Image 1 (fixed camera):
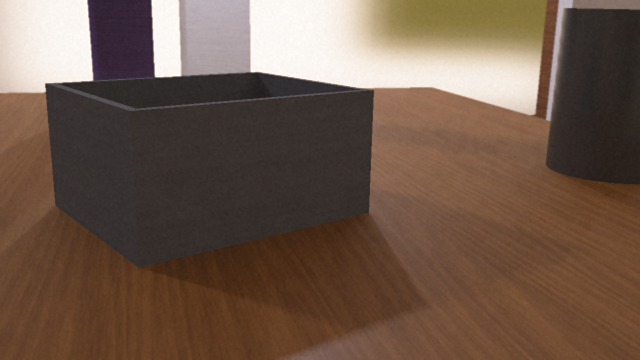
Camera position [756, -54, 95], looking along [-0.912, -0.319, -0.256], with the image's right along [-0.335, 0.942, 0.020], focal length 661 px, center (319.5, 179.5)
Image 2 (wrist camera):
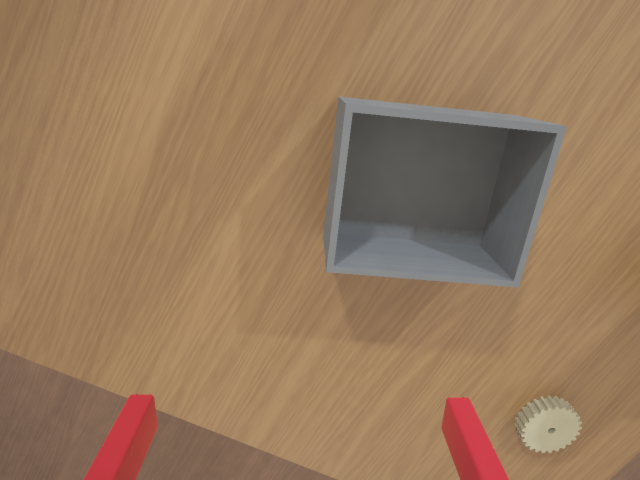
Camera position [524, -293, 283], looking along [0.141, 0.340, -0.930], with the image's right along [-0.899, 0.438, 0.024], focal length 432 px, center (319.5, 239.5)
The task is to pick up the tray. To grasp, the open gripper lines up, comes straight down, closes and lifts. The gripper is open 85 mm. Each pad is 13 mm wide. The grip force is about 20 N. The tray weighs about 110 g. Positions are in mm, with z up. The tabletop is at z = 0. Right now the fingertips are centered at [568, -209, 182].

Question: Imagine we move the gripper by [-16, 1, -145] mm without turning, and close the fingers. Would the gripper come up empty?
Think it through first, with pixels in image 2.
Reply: Open fingertips: [259, 224] and [399, 228]
Their height above the table: 36 mm
Way in: clear.
The fingers overlap it by 22 mm from their tips.
Width at the pads: 4 mm
Once gripped, the pads press on it head-on.
Weight: about 110 g
Center of mass: [423, 187], 61 mm horizontally from the middle of where it's gripped
The pads can hold that.
Answer: No.
